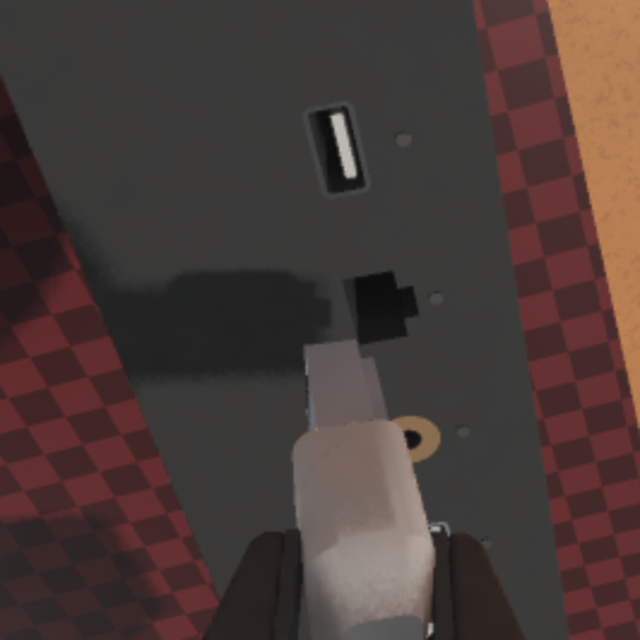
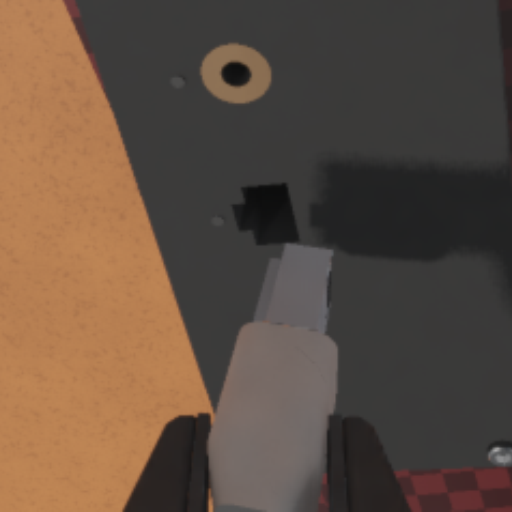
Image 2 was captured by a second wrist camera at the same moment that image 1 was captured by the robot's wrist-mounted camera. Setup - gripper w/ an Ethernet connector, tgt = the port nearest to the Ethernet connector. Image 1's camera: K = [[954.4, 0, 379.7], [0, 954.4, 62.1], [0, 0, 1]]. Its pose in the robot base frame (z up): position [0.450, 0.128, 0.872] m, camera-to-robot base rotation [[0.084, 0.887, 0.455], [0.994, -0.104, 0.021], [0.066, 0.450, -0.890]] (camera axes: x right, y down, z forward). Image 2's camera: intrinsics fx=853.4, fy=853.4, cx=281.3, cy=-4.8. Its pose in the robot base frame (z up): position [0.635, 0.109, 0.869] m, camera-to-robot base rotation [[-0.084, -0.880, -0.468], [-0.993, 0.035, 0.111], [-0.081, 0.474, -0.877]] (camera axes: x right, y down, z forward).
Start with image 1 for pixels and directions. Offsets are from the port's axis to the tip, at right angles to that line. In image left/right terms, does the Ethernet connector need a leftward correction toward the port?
No
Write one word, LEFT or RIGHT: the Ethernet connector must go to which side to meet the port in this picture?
RIGHT
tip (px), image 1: [330, 376]
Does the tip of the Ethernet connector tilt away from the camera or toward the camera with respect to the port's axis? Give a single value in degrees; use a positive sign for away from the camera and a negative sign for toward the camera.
1
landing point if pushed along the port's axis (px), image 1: [329, 312]
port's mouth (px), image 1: [375, 308]
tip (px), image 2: [308, 274]
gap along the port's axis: 12.0 mm
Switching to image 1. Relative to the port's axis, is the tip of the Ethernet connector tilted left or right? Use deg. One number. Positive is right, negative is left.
-7
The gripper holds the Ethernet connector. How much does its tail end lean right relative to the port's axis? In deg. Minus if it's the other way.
7
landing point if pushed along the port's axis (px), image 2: [312, 215]
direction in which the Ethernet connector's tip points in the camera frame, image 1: [-0.18, -0.42, 0.89]
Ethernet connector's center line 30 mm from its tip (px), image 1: [371, 588]
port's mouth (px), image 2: [271, 215]
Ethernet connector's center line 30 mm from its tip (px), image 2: [263, 474]
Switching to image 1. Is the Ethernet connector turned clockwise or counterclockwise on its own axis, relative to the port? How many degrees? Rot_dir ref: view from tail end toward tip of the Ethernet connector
clockwise, 11°
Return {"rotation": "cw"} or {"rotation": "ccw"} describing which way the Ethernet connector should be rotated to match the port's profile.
{"rotation": "ccw"}
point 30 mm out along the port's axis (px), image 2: [249, 380]
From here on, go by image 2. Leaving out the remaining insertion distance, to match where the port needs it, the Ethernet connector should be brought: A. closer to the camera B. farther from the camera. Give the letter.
B
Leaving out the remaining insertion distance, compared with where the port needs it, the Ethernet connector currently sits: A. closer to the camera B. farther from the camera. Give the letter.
A
